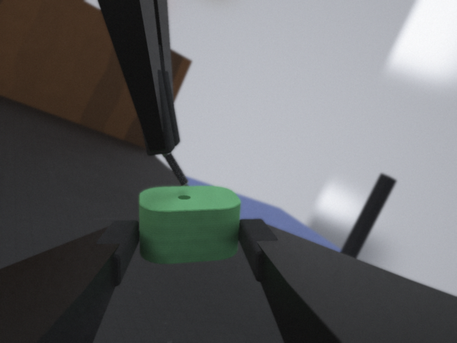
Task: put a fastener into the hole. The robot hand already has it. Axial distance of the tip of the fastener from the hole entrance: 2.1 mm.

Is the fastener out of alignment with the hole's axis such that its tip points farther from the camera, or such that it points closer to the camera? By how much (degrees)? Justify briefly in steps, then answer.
If it were straight, the fastener would be seen about 73° from end-on
It's seen about 80° from end-on
Its rear end leans 80 - 73 = 7° farther from the camera, so its tip points closer to the camera
=> 7° closer

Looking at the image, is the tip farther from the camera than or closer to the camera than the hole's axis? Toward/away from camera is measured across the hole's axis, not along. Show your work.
Tip at (185, 184), hole at (184, 197)
Gap along the axis ≈ 2.1 mm
Pushed straight in, it lands at (185, 190)
Its miss has a component of 7.0 px farther from the camera
Scale that way ≈ 1.06 px/mm
Offset = 7.0 / 1.06 = 6.6 mm
=> Farther

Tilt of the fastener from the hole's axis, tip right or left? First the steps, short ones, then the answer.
Tip at (185, 184)
10 mm back along its center line: (168, 156)
If it were straight, that would be at (185, 153)
The difference has a component of 17.0 px left
At about 3.26 px/mm, that's 17.0 / 3.26 = 5.2 mm
Its rear end leans asin(5.2 / 10) = 31° that way, so its tip points right
=> Right

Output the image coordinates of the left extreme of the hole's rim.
(177, 197)

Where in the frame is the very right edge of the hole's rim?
(190, 197)

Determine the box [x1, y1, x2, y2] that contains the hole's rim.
[177, 195, 190, 199]

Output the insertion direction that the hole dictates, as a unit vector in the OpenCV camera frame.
[-0.05, 0.96, 0.26]

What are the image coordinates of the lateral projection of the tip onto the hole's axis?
(184, 190)
